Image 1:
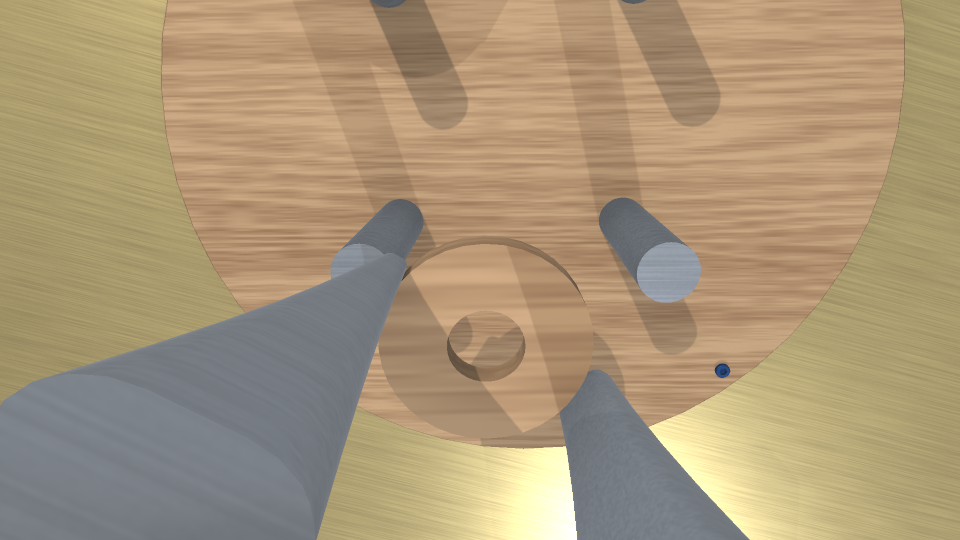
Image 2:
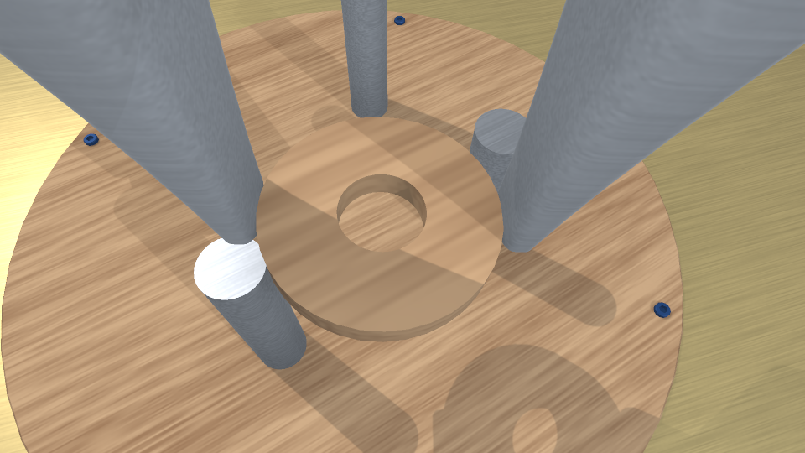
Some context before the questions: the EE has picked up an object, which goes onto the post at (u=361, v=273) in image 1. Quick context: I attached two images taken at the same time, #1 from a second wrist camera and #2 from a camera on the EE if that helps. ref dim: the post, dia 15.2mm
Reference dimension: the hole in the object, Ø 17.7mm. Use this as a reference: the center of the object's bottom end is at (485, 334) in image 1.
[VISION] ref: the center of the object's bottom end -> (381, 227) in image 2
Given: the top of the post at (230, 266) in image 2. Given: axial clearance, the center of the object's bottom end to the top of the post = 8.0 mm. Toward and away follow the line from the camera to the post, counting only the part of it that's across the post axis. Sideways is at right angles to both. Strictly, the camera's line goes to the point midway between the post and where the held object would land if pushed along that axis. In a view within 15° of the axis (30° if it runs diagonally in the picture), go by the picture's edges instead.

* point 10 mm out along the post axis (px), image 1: (351, 287)
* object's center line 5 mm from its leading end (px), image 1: (486, 343)
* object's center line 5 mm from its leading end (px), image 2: (381, 215)
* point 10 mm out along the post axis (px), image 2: (216, 245)
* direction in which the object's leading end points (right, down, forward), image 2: [-0.07, 0.49, 0.87]
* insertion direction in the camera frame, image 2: [-0.03, 0.50, 0.87]
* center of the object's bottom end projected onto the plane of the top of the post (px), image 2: (381, 245)
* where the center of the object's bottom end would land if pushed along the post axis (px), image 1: (486, 321)

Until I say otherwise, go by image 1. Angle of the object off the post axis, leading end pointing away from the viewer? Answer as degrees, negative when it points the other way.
-1.1

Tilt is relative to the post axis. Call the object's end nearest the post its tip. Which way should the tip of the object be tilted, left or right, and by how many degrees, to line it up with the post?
Right, 2.5 degrees

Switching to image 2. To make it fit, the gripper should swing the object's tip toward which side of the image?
Right

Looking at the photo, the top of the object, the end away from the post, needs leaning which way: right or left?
left
